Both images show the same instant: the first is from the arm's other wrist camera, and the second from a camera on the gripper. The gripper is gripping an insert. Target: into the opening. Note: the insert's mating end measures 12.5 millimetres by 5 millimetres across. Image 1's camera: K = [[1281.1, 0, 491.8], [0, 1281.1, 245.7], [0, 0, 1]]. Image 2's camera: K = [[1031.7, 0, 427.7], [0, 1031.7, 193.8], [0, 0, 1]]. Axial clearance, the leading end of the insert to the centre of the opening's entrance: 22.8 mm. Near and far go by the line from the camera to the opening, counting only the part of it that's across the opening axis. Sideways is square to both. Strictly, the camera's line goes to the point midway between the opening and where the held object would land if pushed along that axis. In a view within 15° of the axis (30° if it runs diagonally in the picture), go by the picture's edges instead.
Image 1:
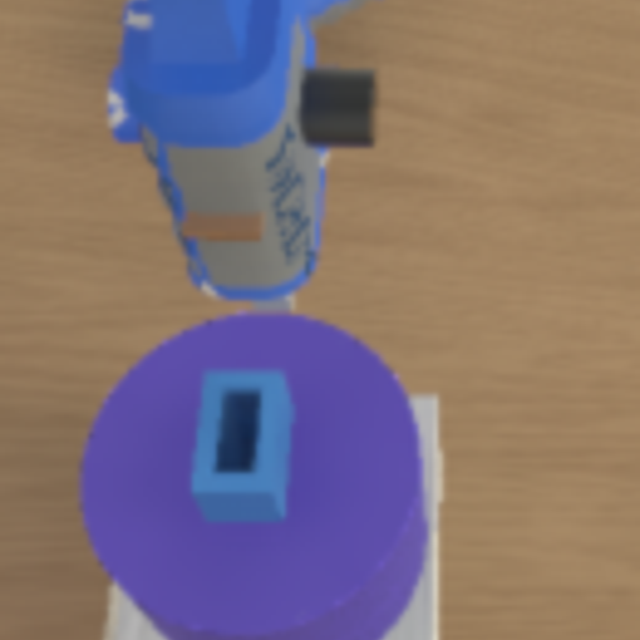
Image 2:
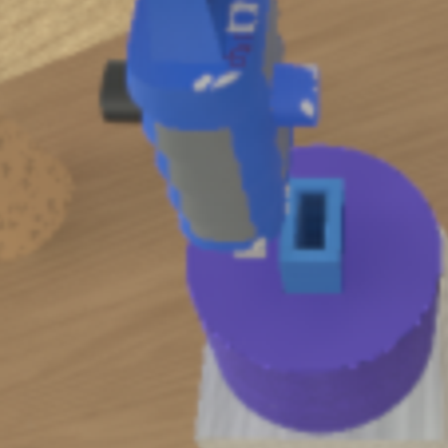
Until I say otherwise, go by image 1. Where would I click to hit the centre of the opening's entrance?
(237, 429)
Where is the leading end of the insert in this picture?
(277, 272)
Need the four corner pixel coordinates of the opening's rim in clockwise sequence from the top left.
(222, 389), (260, 389), (253, 472), (213, 472)
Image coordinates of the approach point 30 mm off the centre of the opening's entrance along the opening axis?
(201, 343)
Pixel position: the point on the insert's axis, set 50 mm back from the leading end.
(222, 42)
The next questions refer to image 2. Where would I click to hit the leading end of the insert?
(254, 226)
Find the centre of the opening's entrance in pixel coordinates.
(311, 219)
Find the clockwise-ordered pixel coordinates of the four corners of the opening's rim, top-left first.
(298, 190), (327, 190), (324, 248), (295, 248)
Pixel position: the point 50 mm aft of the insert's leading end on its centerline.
(208, 43)
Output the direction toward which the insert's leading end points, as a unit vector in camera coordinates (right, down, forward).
[-0.03, 0.50, 0.86]
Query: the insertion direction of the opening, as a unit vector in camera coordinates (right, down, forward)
[-0.04, 0.51, 0.86]
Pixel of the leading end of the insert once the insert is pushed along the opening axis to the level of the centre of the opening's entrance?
(267, 284)
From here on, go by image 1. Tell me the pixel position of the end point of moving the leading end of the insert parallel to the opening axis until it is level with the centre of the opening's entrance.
(296, 342)
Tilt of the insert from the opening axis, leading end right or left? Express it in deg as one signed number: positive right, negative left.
-1
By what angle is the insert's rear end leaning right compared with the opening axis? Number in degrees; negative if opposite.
1
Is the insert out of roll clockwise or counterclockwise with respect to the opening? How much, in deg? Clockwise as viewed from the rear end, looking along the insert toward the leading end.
clockwise, 1°
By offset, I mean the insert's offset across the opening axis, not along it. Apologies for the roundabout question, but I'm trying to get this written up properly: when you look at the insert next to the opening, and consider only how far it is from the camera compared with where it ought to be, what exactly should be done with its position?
Move it closer to the camera
